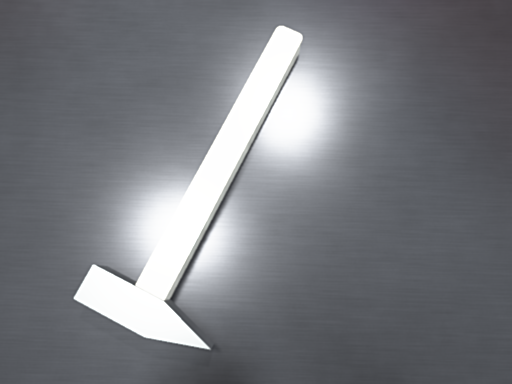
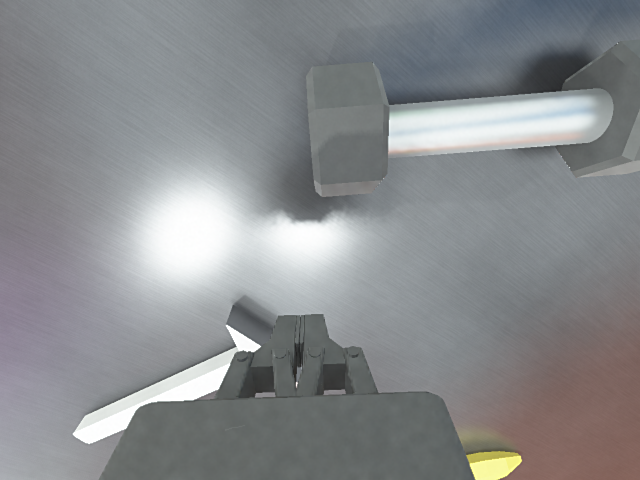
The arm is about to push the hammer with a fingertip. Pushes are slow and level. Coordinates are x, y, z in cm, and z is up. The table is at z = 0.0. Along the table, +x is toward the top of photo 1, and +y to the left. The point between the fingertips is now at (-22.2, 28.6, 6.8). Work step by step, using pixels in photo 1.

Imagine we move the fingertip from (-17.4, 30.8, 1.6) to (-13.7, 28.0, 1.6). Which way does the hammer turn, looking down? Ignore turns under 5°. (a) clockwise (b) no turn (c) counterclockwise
Center of mass: (151, 284)
Path: (131, 381) to (184, 310)
Looking along the push, its line passes 2.5 cm right of the center of mass.
Pushing on the right turns it counterclockwise.
Answer: c
